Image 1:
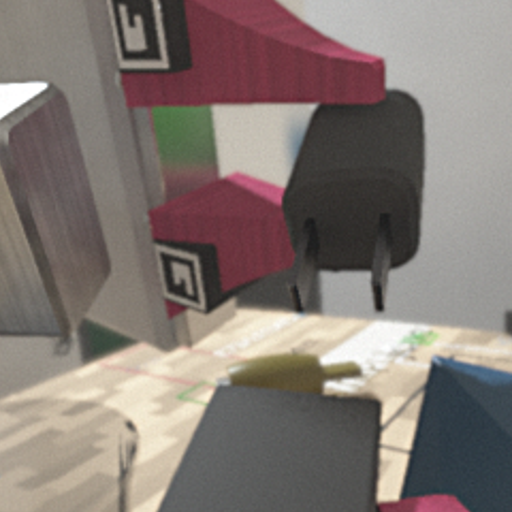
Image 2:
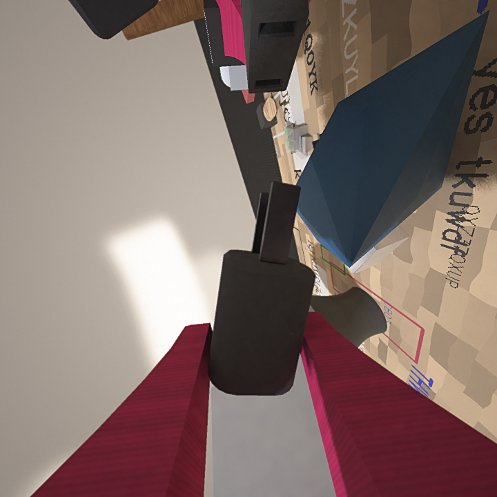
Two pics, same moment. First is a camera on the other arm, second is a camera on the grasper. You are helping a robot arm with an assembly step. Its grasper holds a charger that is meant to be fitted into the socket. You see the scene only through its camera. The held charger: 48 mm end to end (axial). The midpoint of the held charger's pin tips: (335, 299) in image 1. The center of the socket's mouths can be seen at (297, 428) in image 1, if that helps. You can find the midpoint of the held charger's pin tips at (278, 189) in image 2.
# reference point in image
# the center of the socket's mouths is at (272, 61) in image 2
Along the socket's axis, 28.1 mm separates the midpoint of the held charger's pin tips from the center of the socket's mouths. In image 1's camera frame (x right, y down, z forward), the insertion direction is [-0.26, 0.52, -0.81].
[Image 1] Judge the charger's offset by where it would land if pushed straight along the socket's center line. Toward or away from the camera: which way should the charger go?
Away from the camera
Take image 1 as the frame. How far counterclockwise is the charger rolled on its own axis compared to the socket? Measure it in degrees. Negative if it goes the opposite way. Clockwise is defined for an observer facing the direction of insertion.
-6
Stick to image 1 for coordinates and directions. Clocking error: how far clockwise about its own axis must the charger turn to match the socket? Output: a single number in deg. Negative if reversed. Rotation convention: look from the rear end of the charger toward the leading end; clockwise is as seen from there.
-6
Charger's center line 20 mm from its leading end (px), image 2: (264, 266)
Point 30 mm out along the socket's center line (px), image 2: (282, 196)
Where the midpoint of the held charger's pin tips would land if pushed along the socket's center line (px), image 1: (304, 424)
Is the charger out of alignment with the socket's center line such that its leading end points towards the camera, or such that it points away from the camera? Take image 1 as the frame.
Away
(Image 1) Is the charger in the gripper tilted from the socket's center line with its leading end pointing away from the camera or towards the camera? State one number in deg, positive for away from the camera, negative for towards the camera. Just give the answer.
14
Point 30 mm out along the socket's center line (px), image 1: (331, 297)
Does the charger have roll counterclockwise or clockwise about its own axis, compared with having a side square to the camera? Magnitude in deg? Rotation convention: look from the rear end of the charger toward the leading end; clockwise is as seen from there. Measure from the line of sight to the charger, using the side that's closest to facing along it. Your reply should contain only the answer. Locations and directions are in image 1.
Clockwise, 16°
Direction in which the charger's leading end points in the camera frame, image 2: [0.16, -0.98, -0.13]
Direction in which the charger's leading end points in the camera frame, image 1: [-0.25, 0.71, -0.66]
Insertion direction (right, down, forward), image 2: [-0.09, -0.99, -0.12]
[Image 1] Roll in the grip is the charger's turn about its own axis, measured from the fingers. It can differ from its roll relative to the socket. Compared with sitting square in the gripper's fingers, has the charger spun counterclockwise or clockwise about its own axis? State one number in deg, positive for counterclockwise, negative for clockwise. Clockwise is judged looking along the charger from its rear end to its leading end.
-5
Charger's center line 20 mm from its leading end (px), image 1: (351, 221)
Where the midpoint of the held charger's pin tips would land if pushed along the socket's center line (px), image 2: (269, 64)
